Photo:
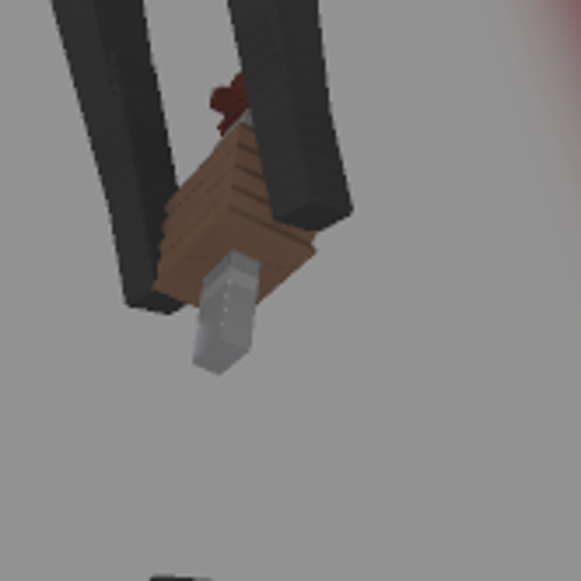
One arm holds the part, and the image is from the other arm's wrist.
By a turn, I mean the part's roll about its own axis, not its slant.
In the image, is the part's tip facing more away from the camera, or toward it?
toward
